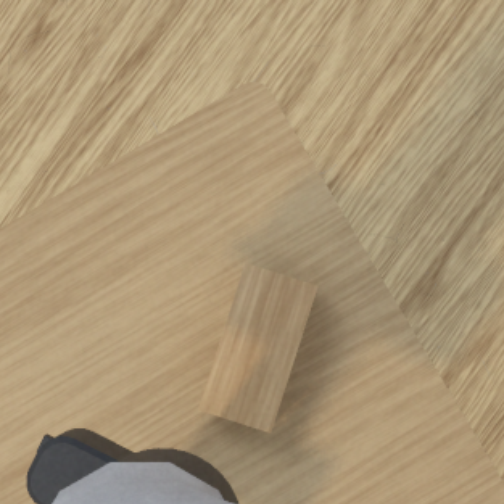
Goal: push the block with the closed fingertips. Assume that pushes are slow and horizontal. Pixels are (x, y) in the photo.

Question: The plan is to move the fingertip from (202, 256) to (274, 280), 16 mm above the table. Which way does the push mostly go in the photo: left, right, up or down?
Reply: right

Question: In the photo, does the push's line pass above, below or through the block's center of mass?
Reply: Above it

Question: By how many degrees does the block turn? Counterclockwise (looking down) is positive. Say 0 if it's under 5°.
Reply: -23
